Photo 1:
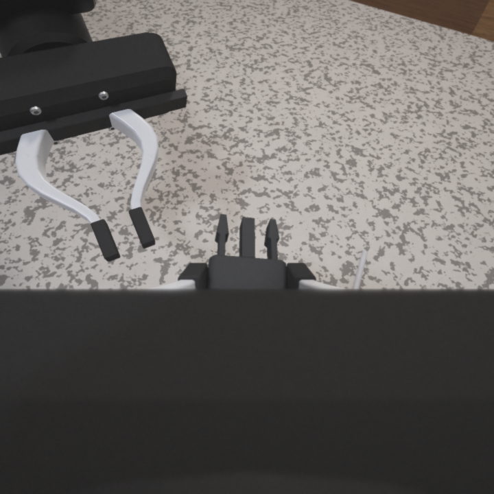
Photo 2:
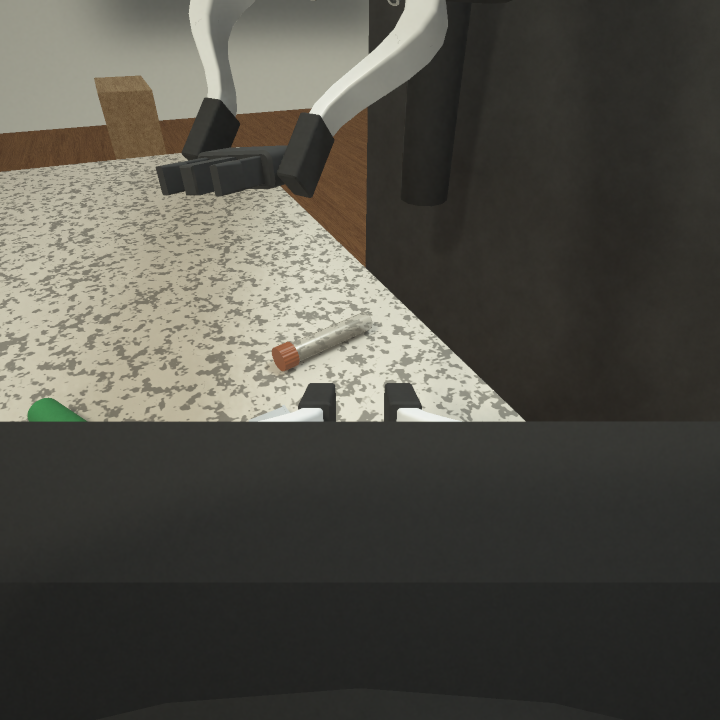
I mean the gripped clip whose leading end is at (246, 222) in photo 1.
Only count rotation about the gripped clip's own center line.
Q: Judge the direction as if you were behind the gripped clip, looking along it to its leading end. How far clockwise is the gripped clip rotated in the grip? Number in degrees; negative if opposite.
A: 10
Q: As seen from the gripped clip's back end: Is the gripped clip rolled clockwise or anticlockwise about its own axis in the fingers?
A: clockwise
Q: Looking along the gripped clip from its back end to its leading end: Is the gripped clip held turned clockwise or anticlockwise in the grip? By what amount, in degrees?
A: clockwise, 10°
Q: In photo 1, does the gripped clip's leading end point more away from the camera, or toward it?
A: away
